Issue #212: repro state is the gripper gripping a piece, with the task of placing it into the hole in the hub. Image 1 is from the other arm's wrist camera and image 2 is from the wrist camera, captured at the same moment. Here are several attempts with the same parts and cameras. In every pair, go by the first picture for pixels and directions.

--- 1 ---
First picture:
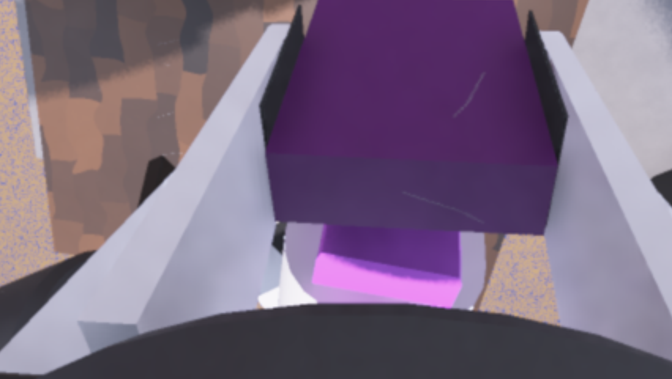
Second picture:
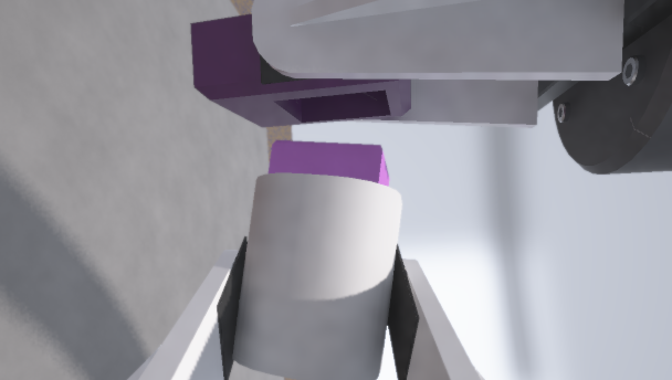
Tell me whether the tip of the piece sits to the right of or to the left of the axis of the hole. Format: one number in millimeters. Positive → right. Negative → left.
-4

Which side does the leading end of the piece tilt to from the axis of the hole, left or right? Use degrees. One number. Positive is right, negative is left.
10
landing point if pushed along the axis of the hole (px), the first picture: x=396, y=154

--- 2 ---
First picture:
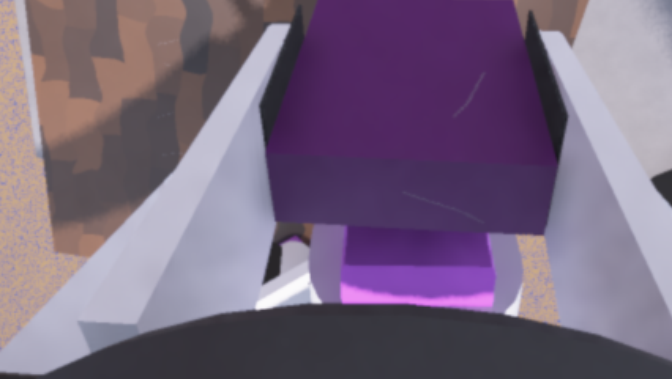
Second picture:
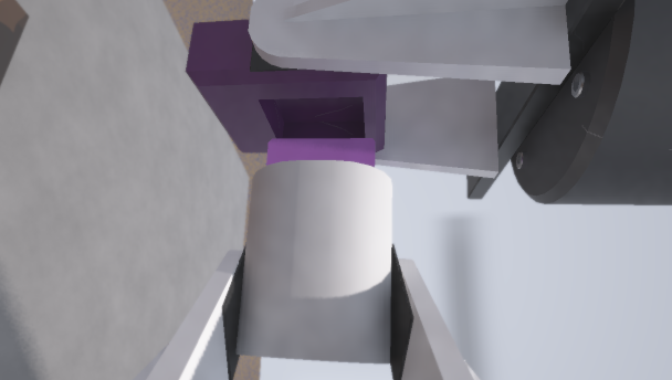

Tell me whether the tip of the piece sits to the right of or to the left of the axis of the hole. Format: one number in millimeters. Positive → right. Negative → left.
-1

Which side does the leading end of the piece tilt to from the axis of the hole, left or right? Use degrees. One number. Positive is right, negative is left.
0

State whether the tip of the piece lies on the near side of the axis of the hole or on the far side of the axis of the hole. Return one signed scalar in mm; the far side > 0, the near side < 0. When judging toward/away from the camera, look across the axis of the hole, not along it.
-3
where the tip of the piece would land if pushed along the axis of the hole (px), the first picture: x=416, y=166

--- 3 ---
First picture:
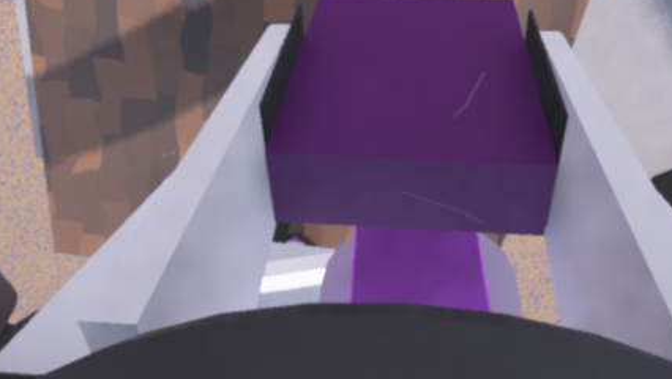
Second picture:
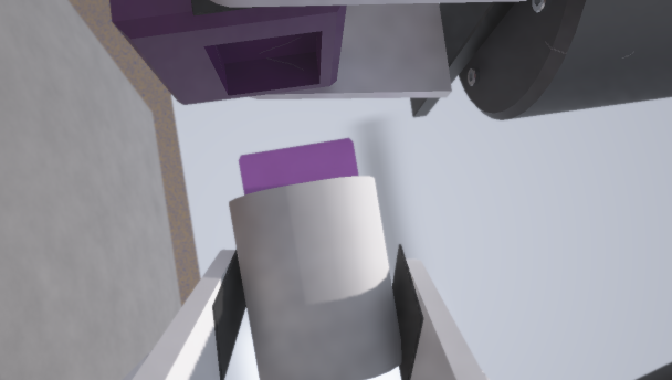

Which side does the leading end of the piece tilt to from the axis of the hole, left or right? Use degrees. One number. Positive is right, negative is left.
-3

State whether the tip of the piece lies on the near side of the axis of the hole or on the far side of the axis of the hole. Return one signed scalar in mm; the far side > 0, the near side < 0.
-3
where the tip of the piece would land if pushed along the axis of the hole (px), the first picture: x=420, y=168

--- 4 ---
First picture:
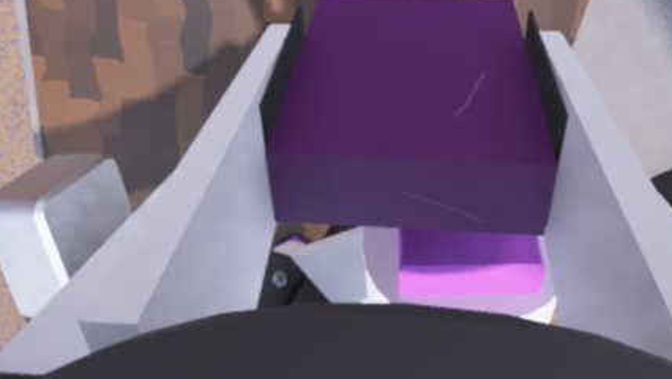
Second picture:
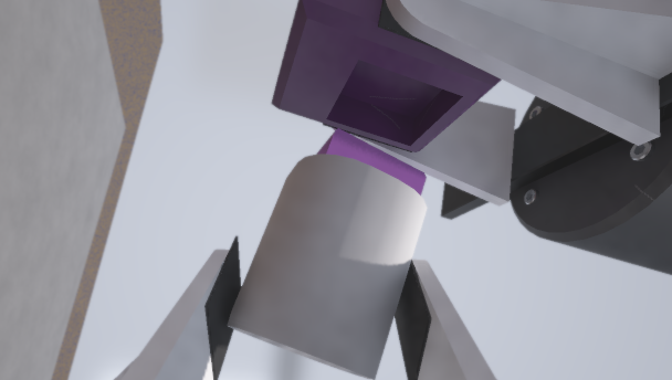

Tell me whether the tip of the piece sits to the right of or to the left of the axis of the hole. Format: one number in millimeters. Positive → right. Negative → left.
8

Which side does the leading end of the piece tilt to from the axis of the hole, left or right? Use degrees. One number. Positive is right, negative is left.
0

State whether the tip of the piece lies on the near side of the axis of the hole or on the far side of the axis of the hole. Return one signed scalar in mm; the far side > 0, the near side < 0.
2
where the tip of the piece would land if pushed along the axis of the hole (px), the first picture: x=469, y=150

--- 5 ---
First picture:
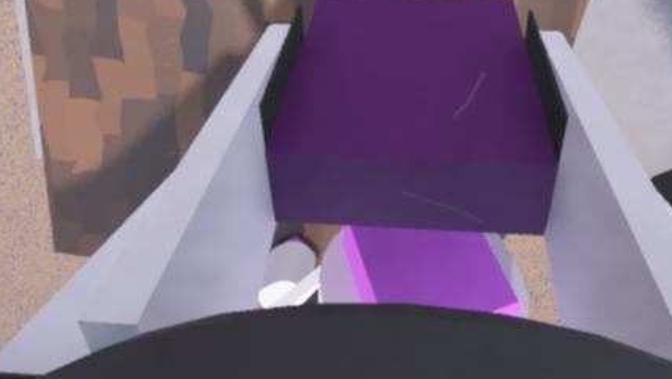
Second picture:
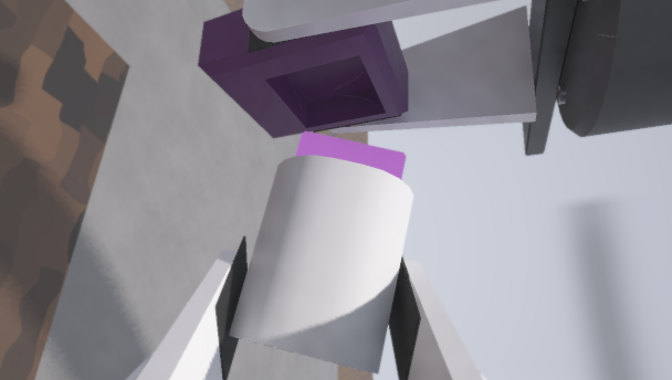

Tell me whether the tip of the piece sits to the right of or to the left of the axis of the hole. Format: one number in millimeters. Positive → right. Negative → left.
3

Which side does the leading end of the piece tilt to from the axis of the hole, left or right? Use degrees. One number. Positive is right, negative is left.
6

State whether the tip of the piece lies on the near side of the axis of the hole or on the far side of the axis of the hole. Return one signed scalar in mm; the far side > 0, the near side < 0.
-6
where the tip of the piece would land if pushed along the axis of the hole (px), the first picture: x=434, y=179

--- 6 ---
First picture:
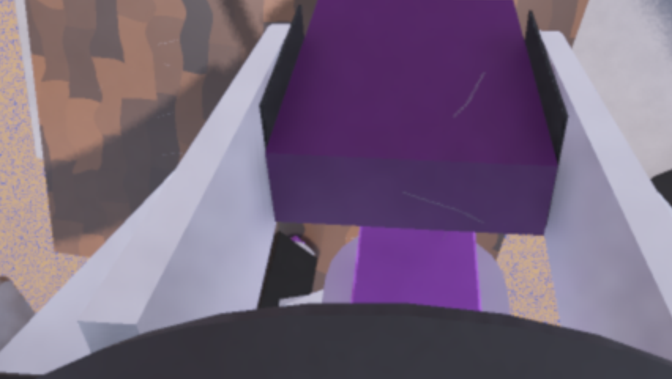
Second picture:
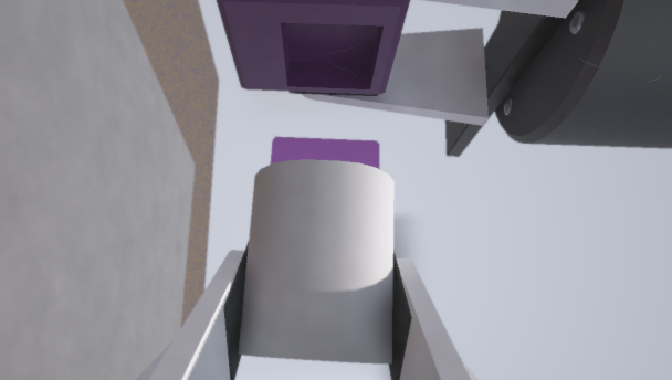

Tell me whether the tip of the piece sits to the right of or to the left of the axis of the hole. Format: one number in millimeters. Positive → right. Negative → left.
0

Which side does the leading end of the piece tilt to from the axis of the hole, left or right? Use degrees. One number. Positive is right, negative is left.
0

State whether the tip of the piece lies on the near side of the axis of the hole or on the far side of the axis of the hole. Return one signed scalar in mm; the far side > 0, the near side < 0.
0
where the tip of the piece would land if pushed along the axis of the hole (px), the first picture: x=420, y=154
